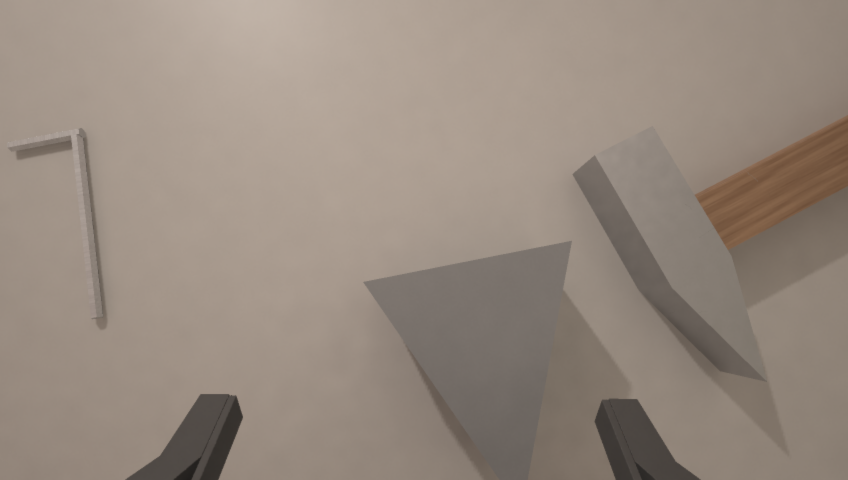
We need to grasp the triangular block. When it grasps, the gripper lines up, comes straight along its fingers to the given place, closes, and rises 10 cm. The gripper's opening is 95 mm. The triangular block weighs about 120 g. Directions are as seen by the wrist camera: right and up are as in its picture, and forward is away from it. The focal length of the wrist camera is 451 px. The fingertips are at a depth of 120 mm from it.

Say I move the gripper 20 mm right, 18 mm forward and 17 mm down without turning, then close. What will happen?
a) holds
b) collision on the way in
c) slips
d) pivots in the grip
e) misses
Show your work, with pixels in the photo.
Open fingertips: (329, 438) and (639, 441)
Their height above the table: 51 mm
Way in: clear.
Between the pads: nothing. They close 5 mm short of it.
Answer: e
